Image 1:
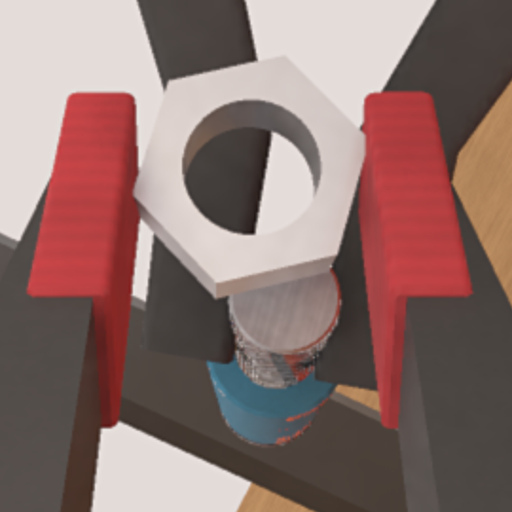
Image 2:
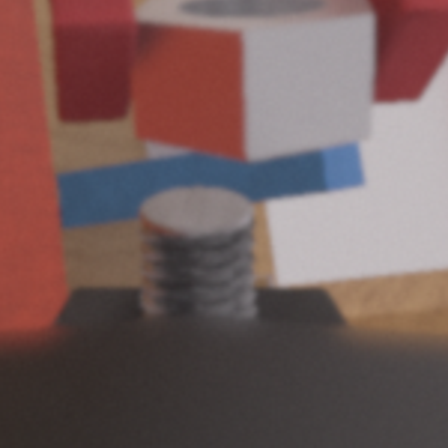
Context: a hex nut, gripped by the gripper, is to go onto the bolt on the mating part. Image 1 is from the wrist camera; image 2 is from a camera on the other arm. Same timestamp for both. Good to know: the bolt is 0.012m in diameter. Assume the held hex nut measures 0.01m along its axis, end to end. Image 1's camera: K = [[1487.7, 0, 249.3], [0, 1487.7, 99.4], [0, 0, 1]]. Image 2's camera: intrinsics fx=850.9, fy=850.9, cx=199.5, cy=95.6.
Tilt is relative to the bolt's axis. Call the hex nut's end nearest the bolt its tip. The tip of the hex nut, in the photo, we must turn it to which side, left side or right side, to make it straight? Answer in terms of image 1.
right
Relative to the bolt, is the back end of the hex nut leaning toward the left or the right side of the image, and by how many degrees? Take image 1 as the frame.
Toward the right side, 2 degrees
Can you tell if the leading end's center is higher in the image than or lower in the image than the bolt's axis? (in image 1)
higher
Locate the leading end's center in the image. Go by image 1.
(248, 190)
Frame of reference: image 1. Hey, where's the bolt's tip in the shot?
(285, 297)
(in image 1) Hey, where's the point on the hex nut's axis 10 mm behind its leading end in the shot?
(251, 167)
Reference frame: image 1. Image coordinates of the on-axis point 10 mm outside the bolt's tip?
(287, 283)
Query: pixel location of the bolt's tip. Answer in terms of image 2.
(196, 207)
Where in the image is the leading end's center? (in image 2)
(254, 120)
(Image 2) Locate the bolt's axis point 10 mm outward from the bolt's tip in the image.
(195, 111)
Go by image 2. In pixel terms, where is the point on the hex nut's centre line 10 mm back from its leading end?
(251, 7)
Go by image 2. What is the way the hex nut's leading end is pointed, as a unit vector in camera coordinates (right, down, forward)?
[0.04, 0.96, 0.27]
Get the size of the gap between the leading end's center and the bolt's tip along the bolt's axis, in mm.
11.4 mm
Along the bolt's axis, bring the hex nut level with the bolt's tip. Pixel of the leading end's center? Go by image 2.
(254, 240)
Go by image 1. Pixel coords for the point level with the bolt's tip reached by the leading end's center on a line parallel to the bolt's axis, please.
(248, 212)
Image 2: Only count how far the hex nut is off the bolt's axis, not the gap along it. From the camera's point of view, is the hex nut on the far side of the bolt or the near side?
The near side
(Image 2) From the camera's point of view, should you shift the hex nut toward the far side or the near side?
The far side
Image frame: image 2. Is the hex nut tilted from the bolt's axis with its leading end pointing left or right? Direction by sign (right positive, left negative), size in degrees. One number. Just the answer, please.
1
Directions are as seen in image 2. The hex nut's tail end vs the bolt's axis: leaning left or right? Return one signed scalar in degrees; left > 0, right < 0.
1
